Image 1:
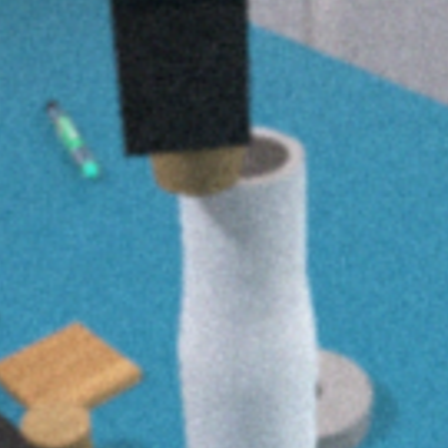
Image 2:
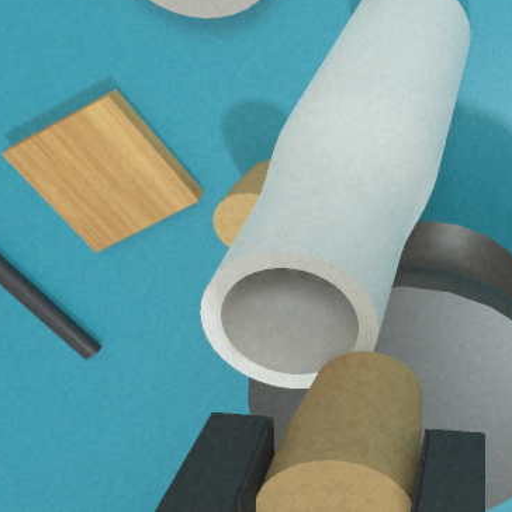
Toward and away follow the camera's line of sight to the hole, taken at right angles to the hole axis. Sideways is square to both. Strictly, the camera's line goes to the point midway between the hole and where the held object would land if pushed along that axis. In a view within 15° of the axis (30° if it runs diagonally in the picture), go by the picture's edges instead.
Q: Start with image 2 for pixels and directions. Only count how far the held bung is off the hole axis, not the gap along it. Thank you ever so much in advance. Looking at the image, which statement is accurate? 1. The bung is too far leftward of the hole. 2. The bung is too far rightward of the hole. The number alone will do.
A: 2
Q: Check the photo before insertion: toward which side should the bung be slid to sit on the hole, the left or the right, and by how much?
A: The left, 15.5 mm
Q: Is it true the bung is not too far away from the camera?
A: No
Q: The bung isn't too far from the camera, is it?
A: Yes, it is.
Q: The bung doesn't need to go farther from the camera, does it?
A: No, it doesn't.
